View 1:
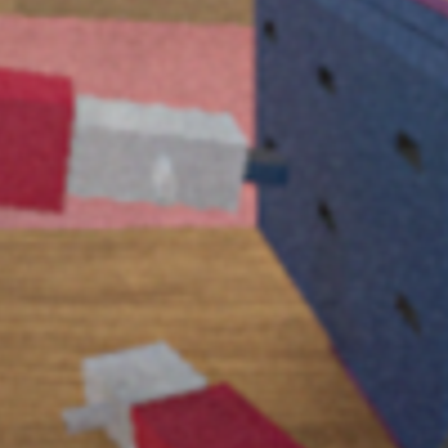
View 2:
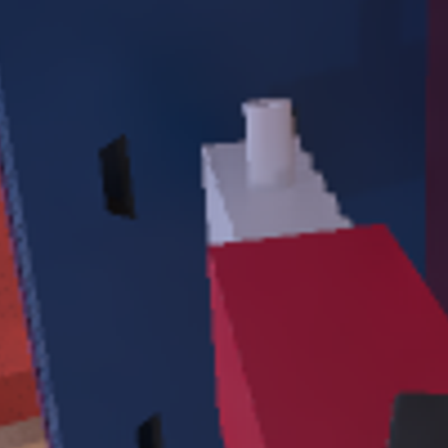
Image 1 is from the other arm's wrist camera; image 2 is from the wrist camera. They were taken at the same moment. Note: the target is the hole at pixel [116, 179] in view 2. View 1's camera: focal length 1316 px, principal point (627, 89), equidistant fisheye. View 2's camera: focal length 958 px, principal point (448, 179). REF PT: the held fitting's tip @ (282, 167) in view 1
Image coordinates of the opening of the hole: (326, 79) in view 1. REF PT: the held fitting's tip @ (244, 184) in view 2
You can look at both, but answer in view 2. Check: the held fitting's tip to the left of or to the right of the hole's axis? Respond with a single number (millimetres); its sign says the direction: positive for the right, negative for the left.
15.4

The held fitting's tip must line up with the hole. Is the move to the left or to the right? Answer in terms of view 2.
Left

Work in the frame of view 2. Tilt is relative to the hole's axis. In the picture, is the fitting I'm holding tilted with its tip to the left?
No

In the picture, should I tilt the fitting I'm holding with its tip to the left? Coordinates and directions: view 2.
Yes

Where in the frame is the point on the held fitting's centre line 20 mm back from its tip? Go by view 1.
(170, 154)

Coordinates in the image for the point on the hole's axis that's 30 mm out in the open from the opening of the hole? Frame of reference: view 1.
(155, 89)

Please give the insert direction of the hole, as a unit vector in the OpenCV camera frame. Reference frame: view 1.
[0.89, -0.06, 0.46]

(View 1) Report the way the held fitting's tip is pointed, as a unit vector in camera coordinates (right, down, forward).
[0.87, 0.12, 0.48]

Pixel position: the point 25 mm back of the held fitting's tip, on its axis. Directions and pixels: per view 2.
(277, 266)

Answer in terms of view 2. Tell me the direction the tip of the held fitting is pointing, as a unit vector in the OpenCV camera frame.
[-0.34, -0.38, 0.86]

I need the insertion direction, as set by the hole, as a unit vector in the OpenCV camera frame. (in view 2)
[-0.50, -0.34, 0.80]

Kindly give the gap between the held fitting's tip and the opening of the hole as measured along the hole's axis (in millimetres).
7.9

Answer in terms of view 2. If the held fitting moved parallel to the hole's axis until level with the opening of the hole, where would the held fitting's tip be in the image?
(226, 165)

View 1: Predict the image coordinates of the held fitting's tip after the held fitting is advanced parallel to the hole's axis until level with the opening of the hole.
(325, 163)
